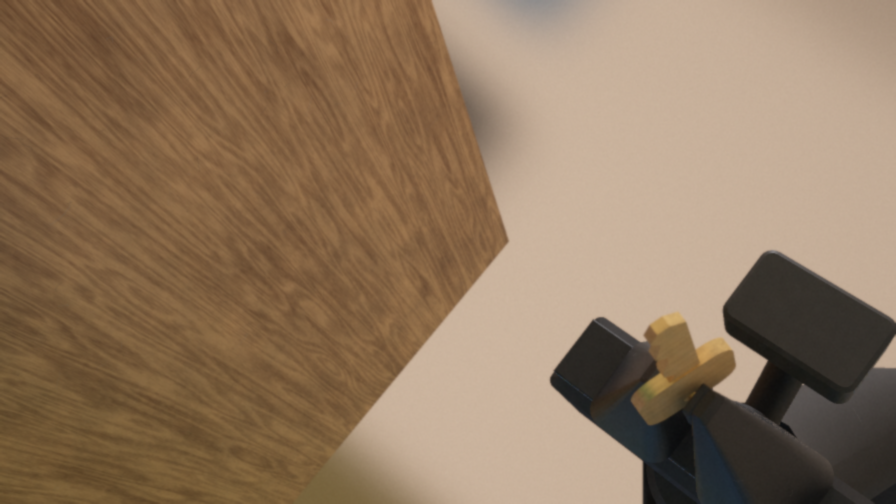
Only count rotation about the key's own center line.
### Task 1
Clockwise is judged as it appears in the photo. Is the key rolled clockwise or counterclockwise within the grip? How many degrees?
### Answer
19° clockwise
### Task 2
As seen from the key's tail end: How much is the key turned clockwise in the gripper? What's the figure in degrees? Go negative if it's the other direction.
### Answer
-19
